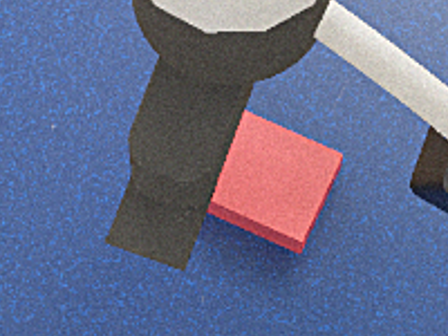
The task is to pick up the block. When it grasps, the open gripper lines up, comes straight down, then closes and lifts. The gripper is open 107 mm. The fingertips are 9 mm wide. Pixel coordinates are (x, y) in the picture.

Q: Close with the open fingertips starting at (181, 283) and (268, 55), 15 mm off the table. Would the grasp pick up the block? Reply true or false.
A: true
